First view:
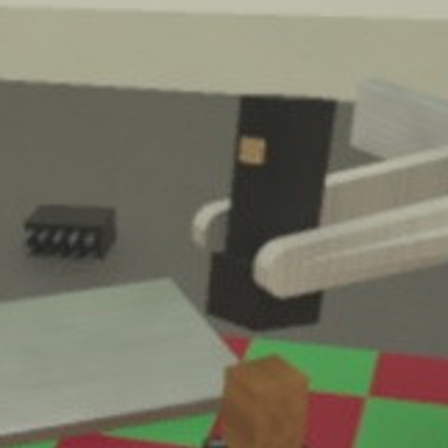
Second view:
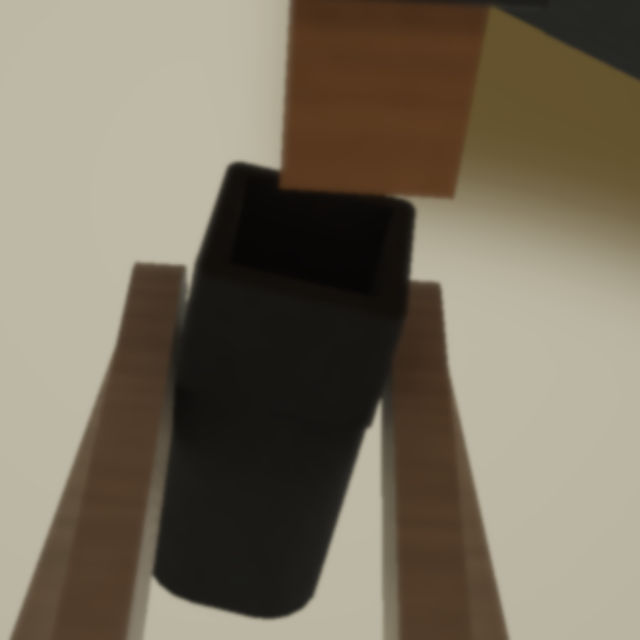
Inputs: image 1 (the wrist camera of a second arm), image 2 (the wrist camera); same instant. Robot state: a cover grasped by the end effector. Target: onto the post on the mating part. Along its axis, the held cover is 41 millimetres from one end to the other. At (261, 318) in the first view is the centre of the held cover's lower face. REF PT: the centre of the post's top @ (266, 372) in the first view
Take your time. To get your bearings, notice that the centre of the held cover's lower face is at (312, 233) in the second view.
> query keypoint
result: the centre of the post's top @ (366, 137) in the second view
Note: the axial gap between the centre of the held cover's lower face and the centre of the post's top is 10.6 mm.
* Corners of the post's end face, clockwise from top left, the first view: (224, 366), (275, 353), (310, 377), (256, 392)
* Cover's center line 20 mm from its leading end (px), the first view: (273, 217)
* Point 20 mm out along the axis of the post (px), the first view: (274, 281)
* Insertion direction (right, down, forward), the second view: [0.02, -0.73, -0.68]
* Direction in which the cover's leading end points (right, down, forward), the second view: [0.17, -0.81, -0.57]
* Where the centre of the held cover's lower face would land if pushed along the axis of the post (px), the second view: (320, 135)
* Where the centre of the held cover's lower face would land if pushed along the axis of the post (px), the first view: (257, 365)
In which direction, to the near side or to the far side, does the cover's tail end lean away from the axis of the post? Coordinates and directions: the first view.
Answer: Far side
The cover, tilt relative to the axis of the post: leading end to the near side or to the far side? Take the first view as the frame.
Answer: Near side
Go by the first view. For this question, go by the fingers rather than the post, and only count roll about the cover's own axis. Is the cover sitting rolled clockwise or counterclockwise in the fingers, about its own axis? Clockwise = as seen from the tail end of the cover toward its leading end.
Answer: Counterclockwise
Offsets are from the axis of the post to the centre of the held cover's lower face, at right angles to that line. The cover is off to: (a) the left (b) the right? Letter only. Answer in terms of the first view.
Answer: a
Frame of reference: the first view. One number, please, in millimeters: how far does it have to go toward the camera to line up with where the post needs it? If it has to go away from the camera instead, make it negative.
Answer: +3 mm
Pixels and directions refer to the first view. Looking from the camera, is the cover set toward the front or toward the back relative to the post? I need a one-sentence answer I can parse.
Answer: It is set toward the back.
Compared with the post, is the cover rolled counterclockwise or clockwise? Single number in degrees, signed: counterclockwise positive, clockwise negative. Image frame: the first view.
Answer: 6
